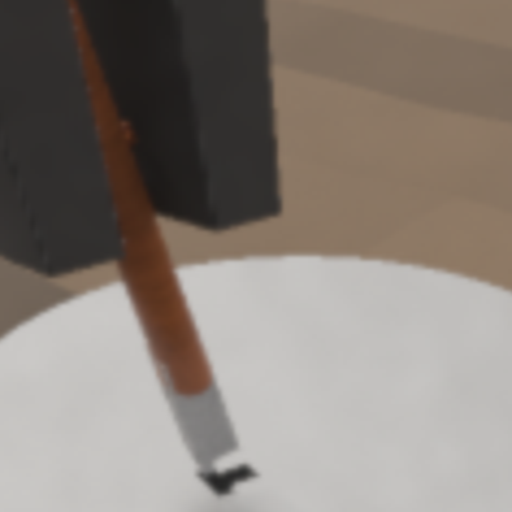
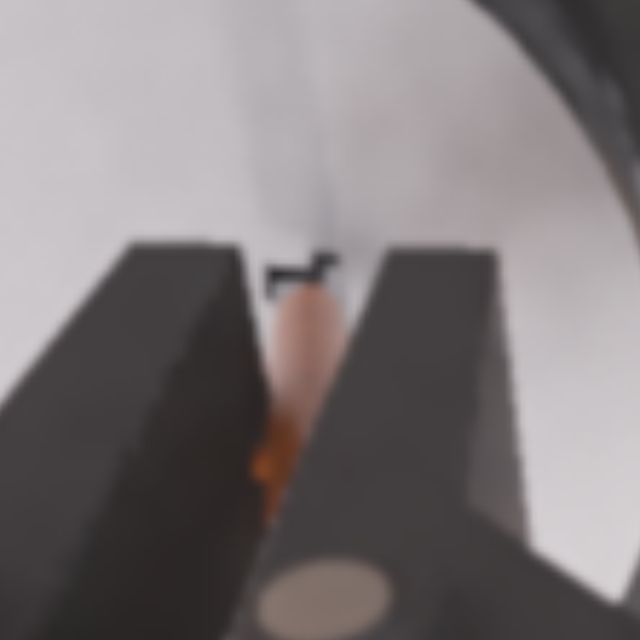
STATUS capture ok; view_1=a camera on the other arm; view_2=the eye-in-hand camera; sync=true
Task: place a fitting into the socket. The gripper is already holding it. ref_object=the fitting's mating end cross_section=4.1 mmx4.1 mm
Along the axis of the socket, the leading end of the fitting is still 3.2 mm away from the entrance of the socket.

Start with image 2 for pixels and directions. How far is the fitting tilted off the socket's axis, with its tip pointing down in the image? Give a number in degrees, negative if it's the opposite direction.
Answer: 3
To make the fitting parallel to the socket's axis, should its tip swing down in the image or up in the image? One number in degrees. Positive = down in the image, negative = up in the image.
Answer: -3
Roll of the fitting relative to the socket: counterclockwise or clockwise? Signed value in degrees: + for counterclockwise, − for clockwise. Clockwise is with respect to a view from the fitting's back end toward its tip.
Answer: -4
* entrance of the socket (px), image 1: (230, 477)
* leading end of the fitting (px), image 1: (216, 453)
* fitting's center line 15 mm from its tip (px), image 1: (164, 317)
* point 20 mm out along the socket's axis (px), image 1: (210, 266)
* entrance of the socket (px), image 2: (301, 285)
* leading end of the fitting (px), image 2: (309, 298)
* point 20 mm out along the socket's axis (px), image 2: (202, 409)
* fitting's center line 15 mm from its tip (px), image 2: (309, 371)
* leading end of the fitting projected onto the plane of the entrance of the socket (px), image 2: (323, 280)
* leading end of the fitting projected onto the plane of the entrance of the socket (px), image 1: (219, 483)
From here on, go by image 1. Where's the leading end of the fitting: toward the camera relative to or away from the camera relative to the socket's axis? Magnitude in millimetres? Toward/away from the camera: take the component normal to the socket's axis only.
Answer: 1 mm toward
